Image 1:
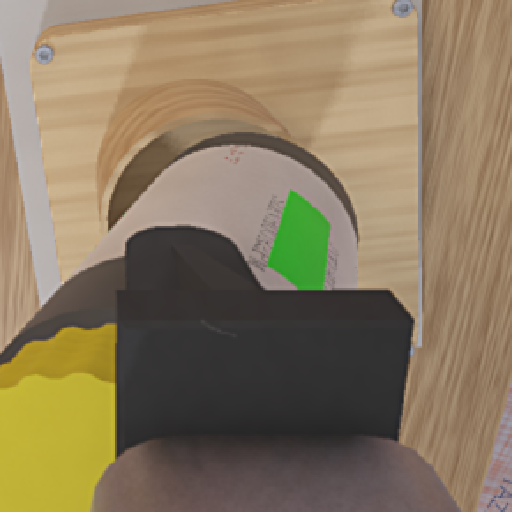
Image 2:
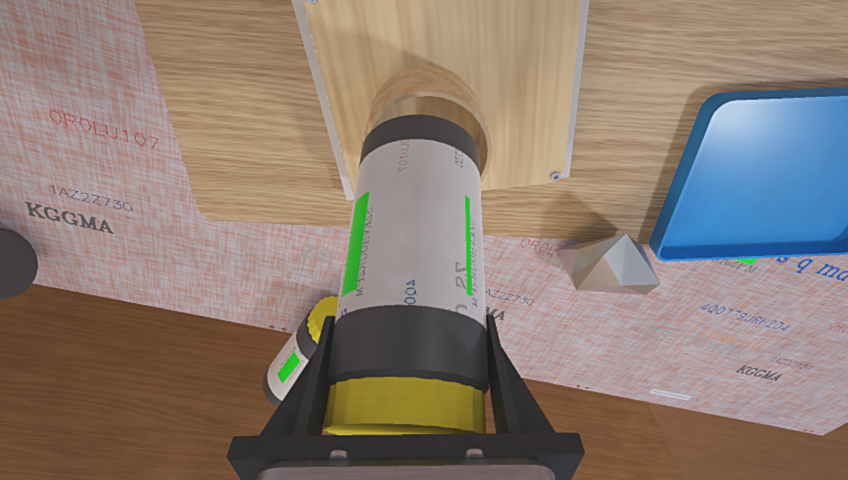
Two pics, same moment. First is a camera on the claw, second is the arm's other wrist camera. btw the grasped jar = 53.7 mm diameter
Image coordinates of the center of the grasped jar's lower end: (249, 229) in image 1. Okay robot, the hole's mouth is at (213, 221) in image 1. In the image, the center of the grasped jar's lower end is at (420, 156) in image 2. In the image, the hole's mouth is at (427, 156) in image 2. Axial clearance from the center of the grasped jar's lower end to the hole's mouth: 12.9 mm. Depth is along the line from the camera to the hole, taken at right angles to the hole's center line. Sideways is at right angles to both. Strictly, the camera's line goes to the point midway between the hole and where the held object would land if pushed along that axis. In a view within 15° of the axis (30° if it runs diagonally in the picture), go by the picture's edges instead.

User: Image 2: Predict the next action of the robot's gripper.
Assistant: Tilt the grasped jar's rear end 3 deg to the right and 21 deg toward the viewer, pivoting on its leading end. Shift the grasped jar 3.2 mm to the right and 6.9 mm away from the viewer. Then slide it straight in.
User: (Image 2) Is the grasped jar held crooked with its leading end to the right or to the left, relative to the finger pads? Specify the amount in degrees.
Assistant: 3 deg right
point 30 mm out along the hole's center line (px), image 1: (236, 271)
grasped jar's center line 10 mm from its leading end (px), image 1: (243, 243)
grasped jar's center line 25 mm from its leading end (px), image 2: (417, 200)
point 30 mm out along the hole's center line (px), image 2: (428, 188)
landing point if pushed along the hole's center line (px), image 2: (420, 143)
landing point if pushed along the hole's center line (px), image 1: (238, 210)
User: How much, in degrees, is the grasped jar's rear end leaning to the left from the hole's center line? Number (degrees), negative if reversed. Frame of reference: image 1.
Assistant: +17
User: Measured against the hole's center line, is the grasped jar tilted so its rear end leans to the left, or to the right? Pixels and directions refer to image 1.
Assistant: left
